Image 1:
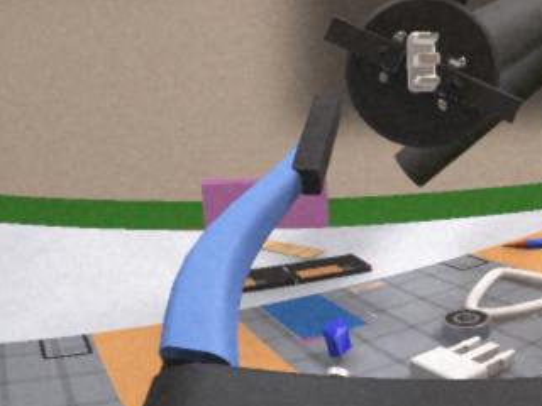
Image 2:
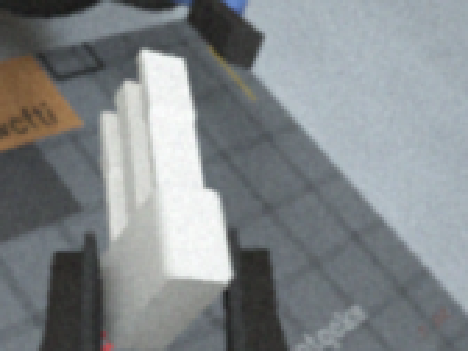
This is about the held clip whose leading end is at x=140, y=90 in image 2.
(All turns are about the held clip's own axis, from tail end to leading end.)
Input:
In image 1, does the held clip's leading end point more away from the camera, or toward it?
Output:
Toward
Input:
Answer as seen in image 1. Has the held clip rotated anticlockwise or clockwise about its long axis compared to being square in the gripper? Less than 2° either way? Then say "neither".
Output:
Anticlockwise
